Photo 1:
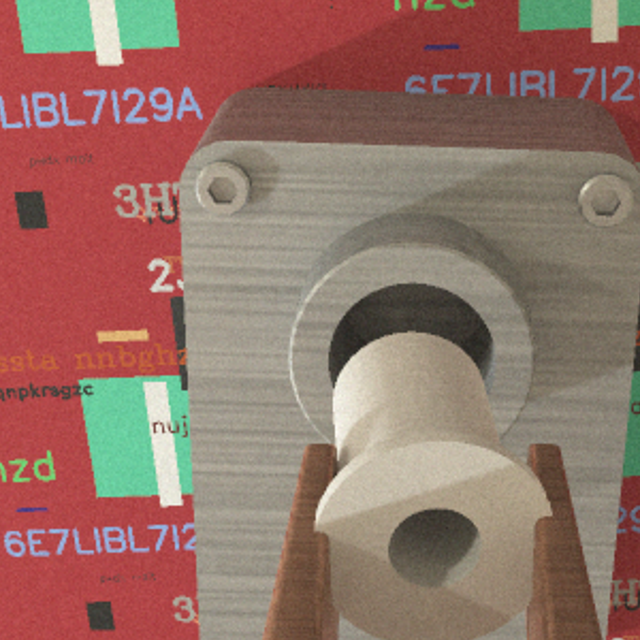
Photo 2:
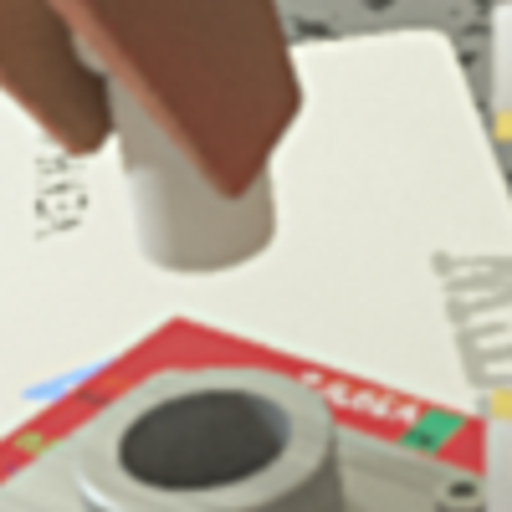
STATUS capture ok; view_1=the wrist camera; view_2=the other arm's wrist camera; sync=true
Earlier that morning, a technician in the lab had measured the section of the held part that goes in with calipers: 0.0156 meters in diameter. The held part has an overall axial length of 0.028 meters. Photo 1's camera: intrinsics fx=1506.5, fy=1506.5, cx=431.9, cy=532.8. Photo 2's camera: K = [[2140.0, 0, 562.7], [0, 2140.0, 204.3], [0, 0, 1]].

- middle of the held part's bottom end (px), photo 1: (409, 402)
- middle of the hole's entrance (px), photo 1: (412, 363)
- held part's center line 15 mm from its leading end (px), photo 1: (422, 475)
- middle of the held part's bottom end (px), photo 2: (205, 230)
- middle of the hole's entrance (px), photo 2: (205, 438)
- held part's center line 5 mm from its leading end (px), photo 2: (200, 192)
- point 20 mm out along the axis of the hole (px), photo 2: (179, 287)
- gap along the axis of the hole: 24 mm
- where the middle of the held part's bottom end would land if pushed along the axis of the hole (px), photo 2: (234, 414)
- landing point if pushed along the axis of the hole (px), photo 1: (412, 321)
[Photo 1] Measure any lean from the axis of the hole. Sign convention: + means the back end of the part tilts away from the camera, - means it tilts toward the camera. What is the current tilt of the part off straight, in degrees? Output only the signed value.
+4
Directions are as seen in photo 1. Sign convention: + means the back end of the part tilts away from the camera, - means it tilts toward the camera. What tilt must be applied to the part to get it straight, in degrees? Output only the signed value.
-4
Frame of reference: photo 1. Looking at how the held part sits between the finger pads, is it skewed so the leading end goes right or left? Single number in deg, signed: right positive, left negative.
-5
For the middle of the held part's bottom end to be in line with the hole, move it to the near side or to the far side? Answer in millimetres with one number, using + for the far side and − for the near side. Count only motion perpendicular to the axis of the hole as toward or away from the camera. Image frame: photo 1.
+5
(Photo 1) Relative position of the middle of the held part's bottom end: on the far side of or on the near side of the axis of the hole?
near side
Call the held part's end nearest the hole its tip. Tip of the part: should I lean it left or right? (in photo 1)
Right.
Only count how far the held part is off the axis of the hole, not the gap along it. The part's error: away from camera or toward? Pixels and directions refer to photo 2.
Away from the camera.
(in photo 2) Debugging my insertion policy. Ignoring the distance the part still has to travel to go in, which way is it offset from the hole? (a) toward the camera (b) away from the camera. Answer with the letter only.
b
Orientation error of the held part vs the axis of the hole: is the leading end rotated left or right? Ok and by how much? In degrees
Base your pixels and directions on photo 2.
1 deg left
